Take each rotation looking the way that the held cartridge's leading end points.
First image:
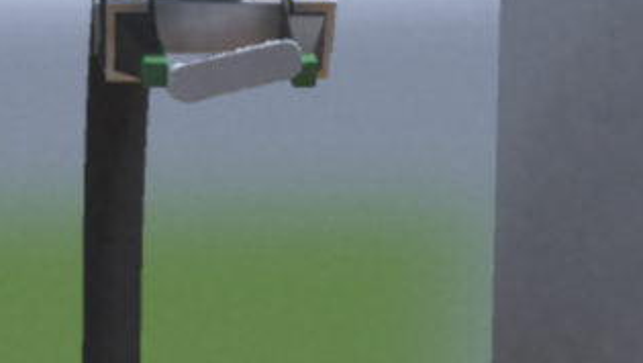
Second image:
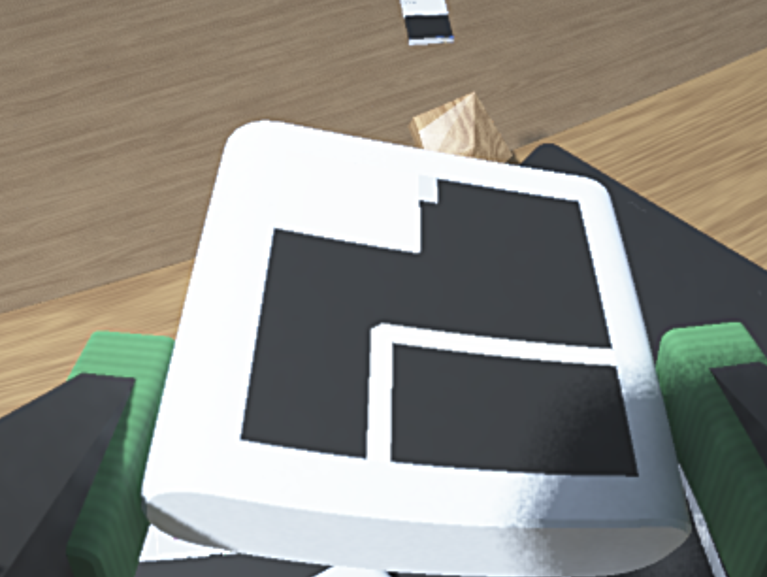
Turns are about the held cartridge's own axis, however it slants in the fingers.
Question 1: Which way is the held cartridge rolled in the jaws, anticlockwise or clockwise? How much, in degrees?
13° clockwise

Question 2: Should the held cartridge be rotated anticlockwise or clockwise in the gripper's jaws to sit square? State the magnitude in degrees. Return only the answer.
13° anticlockwise
